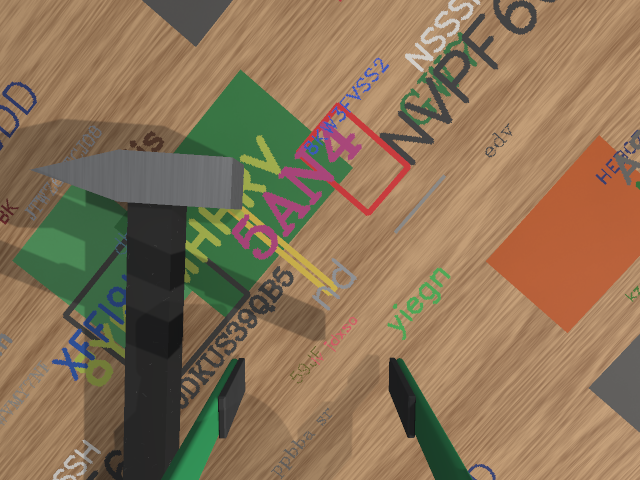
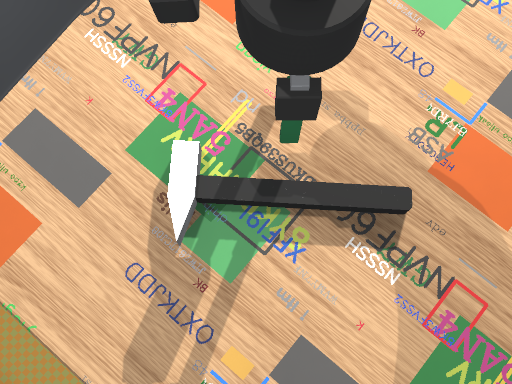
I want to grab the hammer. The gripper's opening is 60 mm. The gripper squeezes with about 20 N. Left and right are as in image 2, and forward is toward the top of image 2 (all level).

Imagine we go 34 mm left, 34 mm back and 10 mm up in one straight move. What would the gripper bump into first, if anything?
Nothing
